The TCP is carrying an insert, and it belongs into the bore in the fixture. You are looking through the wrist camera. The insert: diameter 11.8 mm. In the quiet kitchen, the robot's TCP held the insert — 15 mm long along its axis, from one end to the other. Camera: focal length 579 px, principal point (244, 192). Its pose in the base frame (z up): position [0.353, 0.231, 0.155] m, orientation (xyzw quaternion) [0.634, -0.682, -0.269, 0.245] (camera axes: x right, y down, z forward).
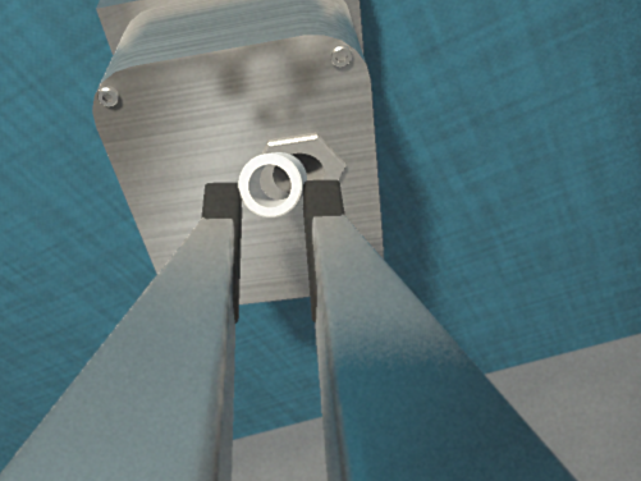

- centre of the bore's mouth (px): (298, 174)
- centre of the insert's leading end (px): (278, 180)
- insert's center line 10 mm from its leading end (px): (273, 184)
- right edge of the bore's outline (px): (324, 172)
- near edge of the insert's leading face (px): (278, 152)
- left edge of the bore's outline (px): (272, 176)
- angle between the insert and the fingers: 38°
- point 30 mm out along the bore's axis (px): (306, 267)
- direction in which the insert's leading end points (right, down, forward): [0.17, -0.08, 0.98]
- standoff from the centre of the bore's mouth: 11.6 mm
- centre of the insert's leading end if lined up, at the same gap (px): (301, 206)
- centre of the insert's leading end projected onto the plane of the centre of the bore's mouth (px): (277, 149)

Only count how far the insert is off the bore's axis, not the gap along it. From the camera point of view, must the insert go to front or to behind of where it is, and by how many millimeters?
To behind, 7.3 mm

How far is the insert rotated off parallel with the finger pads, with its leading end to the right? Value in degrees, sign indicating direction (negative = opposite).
7

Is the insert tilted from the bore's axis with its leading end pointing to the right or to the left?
right

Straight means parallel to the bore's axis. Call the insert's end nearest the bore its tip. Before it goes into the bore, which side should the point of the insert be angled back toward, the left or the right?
It should be angled back toward the left.

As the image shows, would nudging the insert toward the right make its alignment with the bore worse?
No

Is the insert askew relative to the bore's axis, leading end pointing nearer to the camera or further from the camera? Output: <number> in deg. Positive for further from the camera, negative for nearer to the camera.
34

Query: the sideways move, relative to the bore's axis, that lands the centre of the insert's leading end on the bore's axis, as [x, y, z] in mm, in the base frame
[-7.2, -4.5, 0.6]

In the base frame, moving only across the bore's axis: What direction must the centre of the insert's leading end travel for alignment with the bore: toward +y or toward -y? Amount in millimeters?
4.5 mm -y

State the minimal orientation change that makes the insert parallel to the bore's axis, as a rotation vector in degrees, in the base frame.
[7, -33, 0]

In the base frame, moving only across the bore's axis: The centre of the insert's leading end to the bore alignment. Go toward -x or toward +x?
-x

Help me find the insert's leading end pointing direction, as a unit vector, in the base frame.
[-0.61, -0.12, -0.78]
